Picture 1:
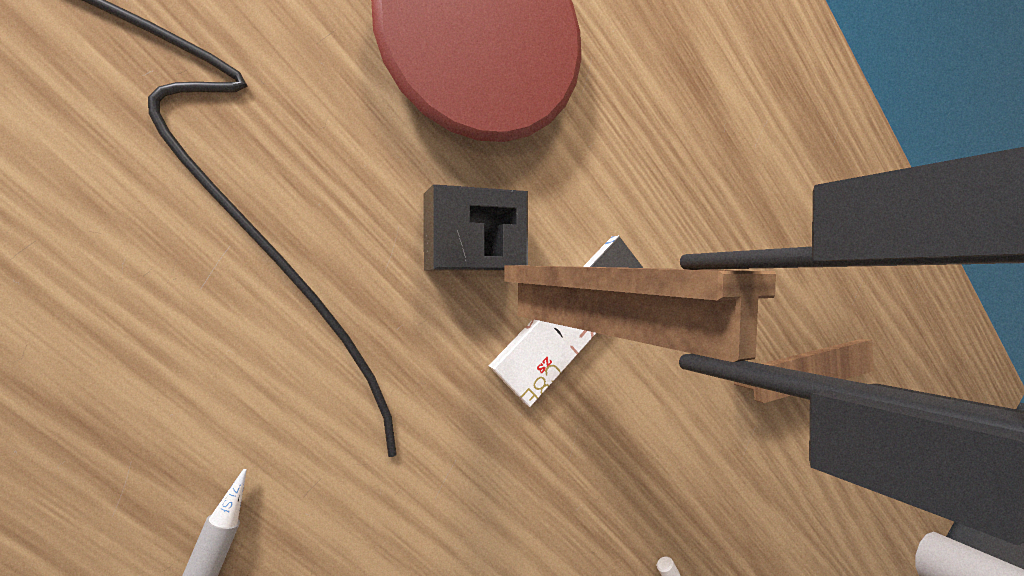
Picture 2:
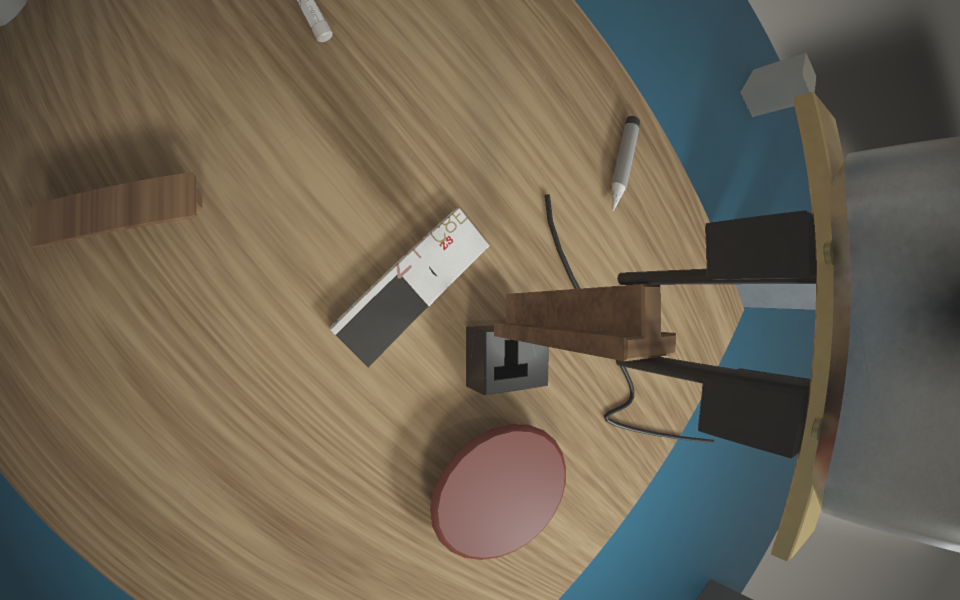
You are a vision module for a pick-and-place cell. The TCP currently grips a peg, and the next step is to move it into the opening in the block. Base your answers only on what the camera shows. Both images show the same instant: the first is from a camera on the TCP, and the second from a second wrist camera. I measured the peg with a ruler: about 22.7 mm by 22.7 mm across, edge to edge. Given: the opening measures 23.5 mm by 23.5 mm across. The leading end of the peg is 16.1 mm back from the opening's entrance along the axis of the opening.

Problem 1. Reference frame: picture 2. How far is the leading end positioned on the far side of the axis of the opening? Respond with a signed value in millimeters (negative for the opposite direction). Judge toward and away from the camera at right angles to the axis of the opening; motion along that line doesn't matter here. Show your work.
Picture 2: leading end at (512, 314), opening at (511, 359)
Picture 1: leading end at (525, 290), opening at (494, 231)
Let g be the gap along the axis, d the offset away from picture 2's camera, and s the offset downward in picture 2
s ≈ -25.2 mm
In picture 2 it looks -6.1 mm out along the axis: 0.54 g + 0.83 d + 0.08 s = -6.1
In picture 1 it looks 6.1 mm out along the axis: 0.34 g - 0.82 d + 0.47 s = 6.1
Solving: g = 15.9 mm, d = -15.3 mm
Answer: -15.3
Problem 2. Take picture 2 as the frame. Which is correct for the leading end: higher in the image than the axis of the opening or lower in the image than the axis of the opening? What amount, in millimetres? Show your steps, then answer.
Leading end at (512, 314), opening at (511, 359)
Gap along the axis ≈ 16.1 mm
Pushed straight in, it lands at (498, 313)
Its miss has a component of 42.6 px up in the image
Scale that way ≈ 1.69 px/mm
Offset = 42.6 / 1.69 = 25.2 mm
Answer: 25.2 mm higher
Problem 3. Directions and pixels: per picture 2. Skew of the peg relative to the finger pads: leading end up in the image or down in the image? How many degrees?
2° down
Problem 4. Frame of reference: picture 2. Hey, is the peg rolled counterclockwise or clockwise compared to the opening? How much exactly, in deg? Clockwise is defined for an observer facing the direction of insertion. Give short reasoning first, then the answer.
Across its leading end, its midline runs from (512, 295) to (512, 333)
Matched to the opening, that would run from (512, 295) to (512, 333)
So it's rolled about 0°
Answer: 0°
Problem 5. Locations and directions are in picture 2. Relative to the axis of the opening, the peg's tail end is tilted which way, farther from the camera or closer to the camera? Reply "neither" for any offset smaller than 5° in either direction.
Closer
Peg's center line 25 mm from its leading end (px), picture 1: (556, 294)
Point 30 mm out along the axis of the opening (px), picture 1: (517, 224)
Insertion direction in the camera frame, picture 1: [-0.36, -0.02, 0.93]
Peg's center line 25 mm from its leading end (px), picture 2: (533, 315)
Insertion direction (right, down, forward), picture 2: [-0.45, -0.02, 0.89]
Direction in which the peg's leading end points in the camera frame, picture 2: [-0.32, 0.01, 0.95]
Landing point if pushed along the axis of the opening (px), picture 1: (512, 289)
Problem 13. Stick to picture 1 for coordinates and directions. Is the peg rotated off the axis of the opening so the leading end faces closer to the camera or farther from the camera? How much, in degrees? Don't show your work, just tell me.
8° closer
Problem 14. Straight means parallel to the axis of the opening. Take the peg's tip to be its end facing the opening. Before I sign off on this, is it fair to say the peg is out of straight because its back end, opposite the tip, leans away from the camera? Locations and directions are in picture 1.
Yes
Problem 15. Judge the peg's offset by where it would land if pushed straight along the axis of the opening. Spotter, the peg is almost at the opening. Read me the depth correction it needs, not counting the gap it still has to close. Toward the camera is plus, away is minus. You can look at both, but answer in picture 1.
+6.4 mm
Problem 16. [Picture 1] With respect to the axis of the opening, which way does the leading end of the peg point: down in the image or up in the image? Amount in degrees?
3° up
